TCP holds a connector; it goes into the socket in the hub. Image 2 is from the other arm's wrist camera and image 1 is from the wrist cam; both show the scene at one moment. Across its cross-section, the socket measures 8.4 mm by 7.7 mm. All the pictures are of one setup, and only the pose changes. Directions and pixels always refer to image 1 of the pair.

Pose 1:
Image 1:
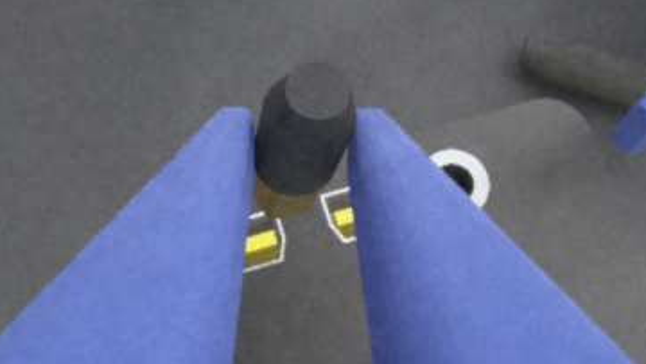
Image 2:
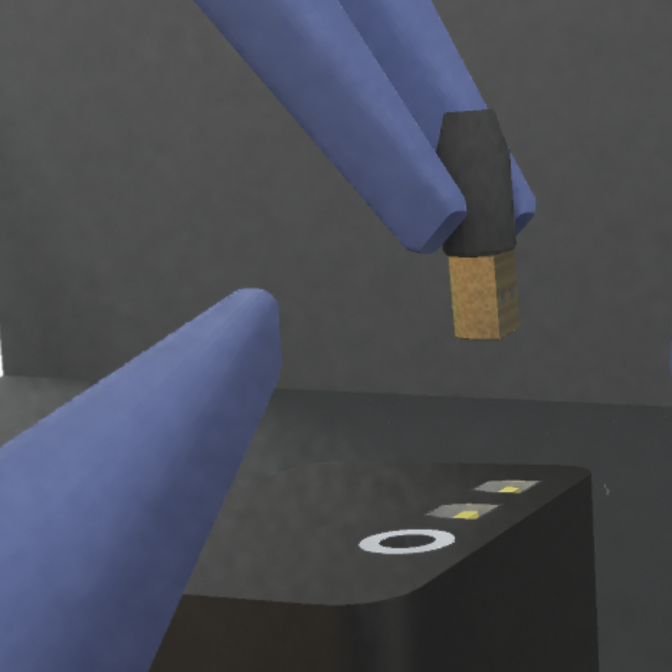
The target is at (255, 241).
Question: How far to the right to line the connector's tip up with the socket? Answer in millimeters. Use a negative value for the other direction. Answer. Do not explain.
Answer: -4.5
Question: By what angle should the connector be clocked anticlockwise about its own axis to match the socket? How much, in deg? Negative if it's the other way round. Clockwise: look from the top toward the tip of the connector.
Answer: 0
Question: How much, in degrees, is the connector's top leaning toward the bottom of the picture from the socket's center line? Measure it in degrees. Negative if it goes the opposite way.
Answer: -4
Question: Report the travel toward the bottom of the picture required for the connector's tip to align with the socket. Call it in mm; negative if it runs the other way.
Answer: 1.5
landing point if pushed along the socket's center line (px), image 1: (283, 232)
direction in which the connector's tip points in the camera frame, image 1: [-0.15, 0.35, 0.93]

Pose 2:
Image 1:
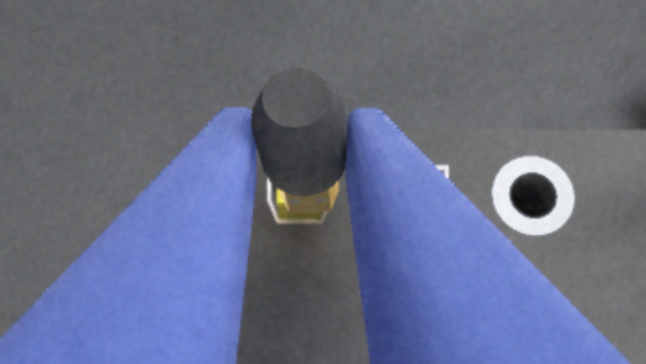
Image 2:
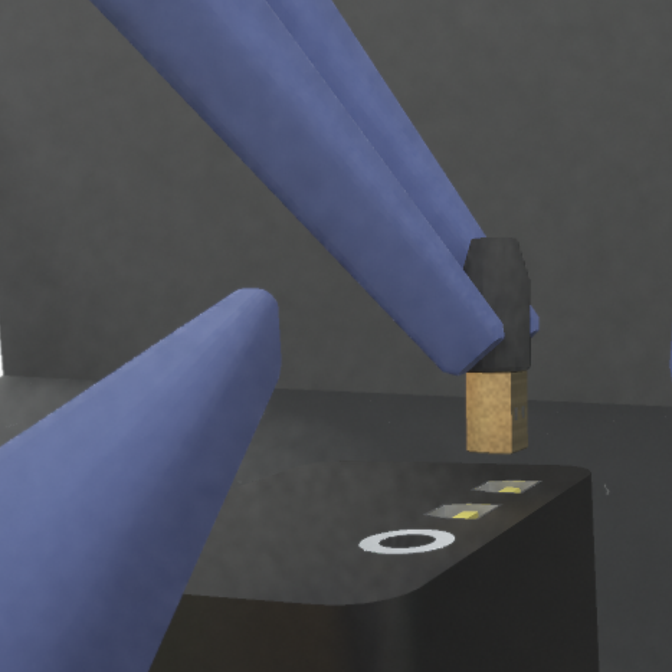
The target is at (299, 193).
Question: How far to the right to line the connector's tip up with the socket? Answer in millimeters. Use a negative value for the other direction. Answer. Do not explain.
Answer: -1.2
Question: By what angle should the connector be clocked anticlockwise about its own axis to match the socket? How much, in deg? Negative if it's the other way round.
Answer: -3
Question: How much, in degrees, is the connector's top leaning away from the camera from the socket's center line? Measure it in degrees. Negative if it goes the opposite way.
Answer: 1
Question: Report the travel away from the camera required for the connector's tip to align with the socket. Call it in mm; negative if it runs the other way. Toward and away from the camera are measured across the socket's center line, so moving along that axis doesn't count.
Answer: 0.6
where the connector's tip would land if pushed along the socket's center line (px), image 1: (308, 198)
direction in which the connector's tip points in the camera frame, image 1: [0.04, 0.30, 0.95]

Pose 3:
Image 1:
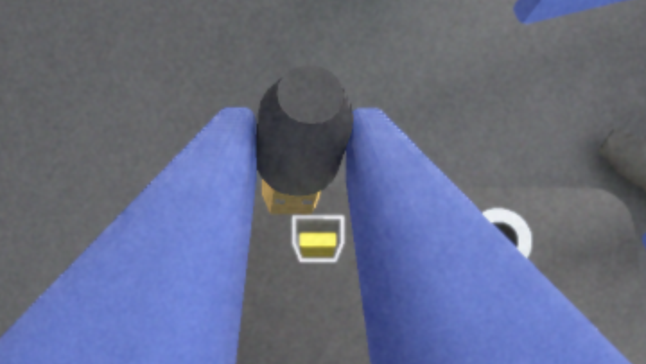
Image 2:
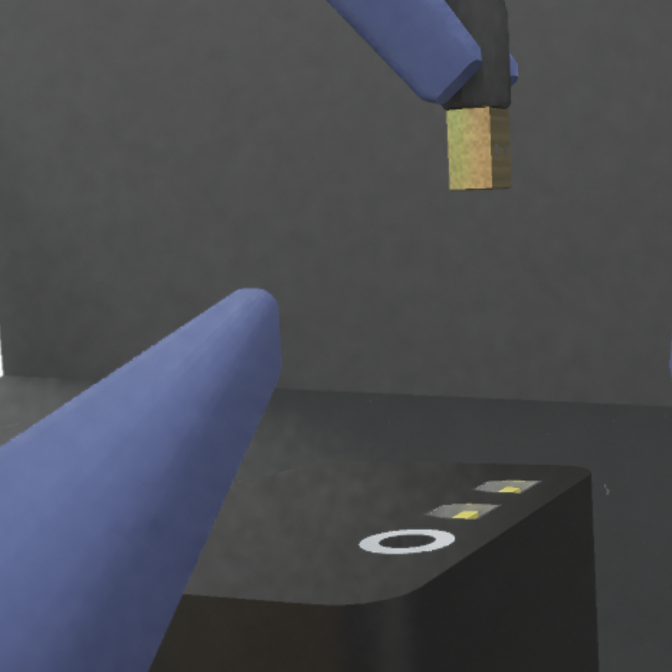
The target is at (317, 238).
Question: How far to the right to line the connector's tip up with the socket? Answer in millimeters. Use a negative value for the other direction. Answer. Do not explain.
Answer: 4.8
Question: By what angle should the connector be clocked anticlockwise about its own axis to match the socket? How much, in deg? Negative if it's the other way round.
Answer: 0
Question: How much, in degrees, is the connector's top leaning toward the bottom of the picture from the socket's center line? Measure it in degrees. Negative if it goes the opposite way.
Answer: -2
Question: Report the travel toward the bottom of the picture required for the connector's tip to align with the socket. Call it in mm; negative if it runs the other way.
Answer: -3.7
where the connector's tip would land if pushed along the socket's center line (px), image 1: (291, 258)
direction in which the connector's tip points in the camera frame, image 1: [-0.09, 0.32, 0.94]

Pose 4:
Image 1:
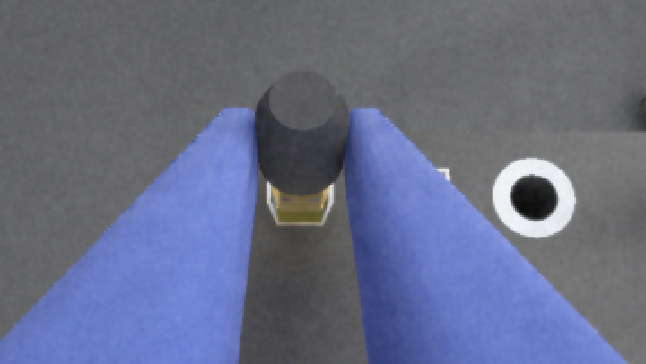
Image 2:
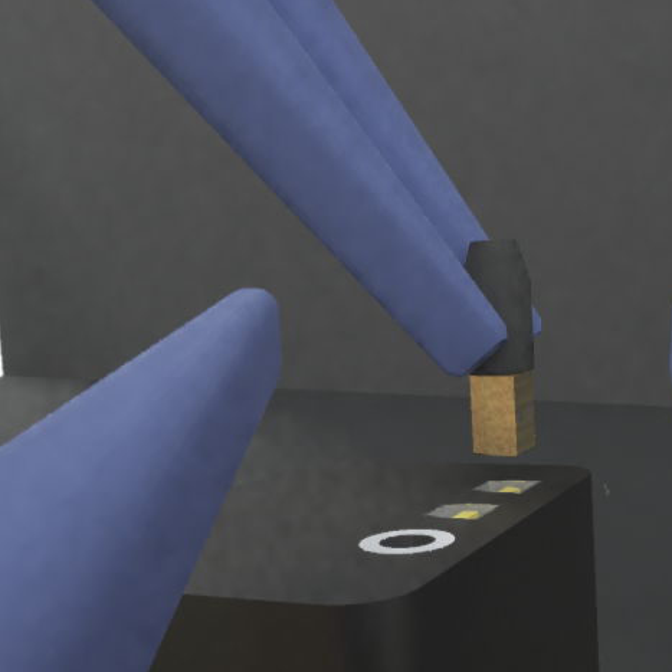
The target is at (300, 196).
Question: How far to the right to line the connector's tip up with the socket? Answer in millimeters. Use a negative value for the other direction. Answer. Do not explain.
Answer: 0.0
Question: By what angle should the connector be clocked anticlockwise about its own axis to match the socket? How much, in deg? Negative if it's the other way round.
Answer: 0
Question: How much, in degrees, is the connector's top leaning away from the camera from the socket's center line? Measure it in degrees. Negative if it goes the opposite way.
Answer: 0
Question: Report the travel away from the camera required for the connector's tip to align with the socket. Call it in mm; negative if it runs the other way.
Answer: 0.0
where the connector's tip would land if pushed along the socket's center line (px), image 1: (300, 196)
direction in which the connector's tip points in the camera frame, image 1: [-0.02, 0.28, 0.96]
